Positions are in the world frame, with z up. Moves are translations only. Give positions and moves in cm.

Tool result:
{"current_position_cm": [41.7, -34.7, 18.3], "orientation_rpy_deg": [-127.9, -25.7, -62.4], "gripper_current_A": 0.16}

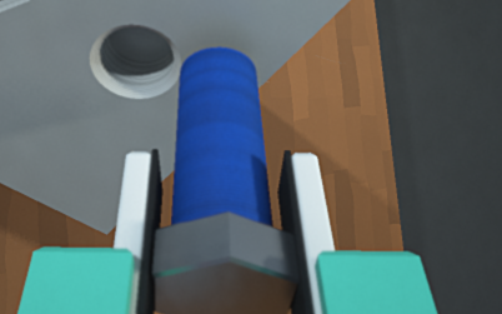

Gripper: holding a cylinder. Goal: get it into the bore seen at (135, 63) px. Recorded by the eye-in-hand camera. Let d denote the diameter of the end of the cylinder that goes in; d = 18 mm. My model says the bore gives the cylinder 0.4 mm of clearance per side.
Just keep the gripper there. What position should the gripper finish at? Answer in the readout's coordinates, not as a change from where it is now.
[41.7, -34.7, 18.3]
